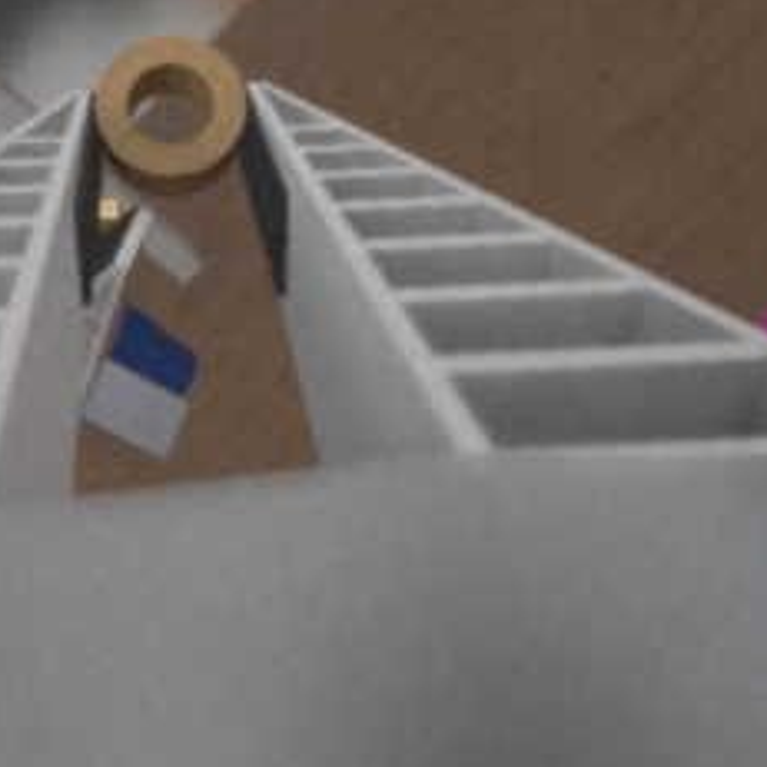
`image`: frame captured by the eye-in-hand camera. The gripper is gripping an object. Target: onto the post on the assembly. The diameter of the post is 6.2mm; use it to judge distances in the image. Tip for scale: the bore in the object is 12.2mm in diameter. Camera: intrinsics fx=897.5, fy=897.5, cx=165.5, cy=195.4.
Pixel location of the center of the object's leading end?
(170, 131)
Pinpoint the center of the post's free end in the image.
(109, 209)
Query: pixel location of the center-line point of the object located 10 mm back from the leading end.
(170, 105)
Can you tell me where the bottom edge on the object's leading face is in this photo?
(170, 198)
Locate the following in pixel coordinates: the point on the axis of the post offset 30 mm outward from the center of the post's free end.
(167, 146)
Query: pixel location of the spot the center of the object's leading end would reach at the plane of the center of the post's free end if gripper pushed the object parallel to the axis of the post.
(106, 202)
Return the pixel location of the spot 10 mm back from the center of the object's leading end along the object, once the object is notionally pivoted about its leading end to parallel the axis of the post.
(195, 103)
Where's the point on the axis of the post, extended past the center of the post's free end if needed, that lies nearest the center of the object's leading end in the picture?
(173, 139)
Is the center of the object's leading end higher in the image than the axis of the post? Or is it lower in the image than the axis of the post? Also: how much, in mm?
1.3 mm higher
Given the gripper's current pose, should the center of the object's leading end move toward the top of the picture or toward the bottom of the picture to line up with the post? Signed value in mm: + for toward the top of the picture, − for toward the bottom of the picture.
-1.3
